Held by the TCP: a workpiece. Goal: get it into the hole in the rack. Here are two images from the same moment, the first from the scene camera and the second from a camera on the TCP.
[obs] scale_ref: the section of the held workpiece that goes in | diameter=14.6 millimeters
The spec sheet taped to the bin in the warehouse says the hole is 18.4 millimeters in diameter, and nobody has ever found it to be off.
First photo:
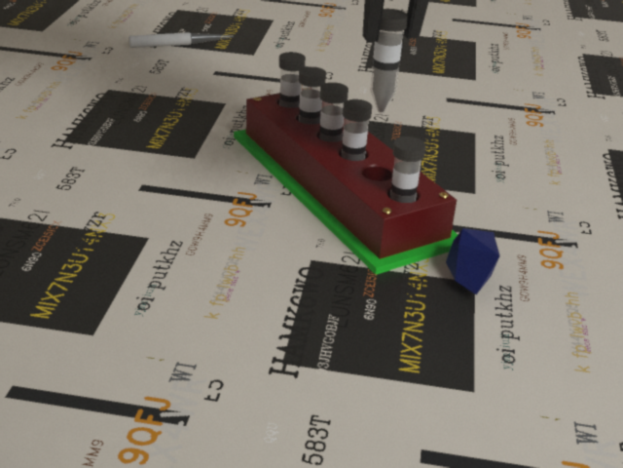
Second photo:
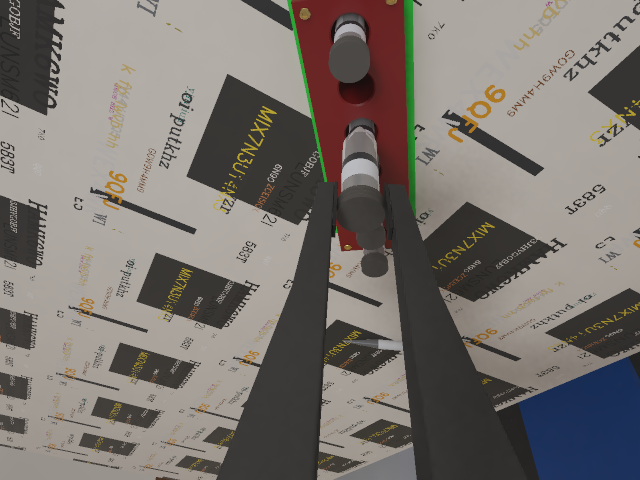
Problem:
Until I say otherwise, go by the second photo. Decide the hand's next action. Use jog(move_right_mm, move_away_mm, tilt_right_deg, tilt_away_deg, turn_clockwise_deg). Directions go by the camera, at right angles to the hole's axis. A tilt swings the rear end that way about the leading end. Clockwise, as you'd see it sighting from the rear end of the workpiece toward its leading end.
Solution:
jog(-1.4, -1.0, 0, 0, 0)
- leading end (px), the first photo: (381, 112)
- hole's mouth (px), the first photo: (377, 172)
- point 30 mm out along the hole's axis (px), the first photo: (382, 127)
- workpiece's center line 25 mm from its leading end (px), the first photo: (385, 71)
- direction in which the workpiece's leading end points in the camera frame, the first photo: [-0.05, 0.83, 0.55]
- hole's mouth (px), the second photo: (356, 88)
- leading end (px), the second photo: (359, 130)
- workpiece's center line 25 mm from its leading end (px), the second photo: (359, 162)
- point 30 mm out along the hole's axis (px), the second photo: (356, 118)
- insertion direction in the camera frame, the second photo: [0.06, -0.72, 0.70]
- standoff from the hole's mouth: 39.1 mm
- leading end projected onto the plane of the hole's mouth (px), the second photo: (359, 90)
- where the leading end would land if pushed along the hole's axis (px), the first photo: (374, 172)

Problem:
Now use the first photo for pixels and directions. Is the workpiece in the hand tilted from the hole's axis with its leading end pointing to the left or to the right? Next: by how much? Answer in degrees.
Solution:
0.1° right
